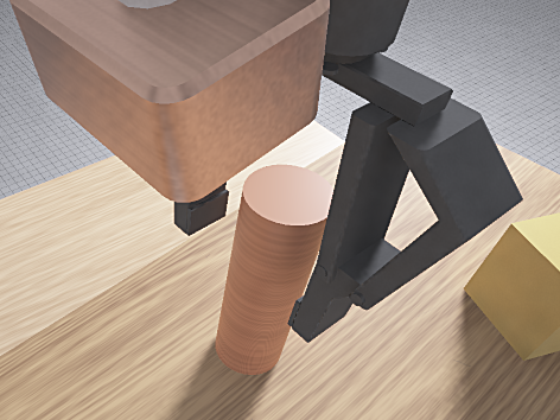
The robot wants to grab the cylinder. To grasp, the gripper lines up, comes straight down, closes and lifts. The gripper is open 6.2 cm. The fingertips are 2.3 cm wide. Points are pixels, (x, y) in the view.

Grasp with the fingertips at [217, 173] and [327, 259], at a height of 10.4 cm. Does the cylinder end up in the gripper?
Yes
